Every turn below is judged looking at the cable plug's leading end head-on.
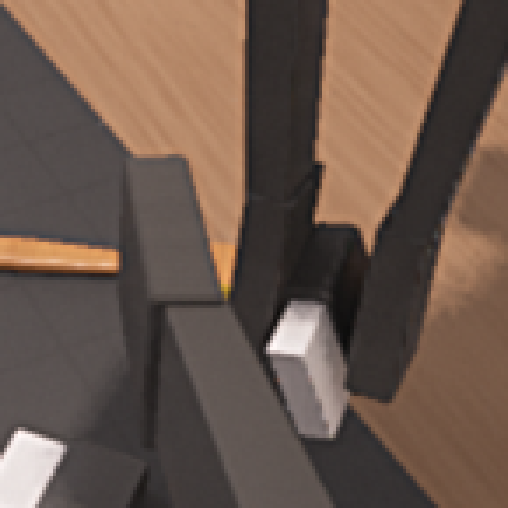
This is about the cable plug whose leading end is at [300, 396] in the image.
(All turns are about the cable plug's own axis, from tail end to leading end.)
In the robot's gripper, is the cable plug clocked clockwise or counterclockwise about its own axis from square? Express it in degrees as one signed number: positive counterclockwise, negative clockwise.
18
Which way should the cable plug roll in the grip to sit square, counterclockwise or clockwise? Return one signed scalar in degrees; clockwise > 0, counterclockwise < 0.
18
